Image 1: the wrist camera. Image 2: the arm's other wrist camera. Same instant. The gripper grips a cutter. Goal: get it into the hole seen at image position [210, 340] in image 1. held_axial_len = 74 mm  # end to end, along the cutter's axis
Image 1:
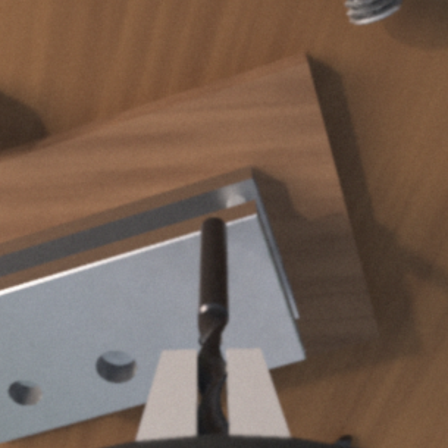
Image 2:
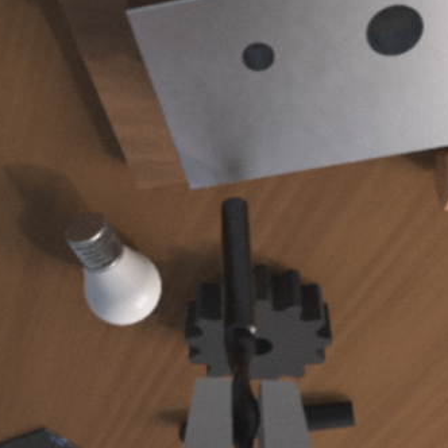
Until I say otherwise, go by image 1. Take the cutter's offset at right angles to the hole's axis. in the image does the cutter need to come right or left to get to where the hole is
left
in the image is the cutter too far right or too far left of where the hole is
too far right
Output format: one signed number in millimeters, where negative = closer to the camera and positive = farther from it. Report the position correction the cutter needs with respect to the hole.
33
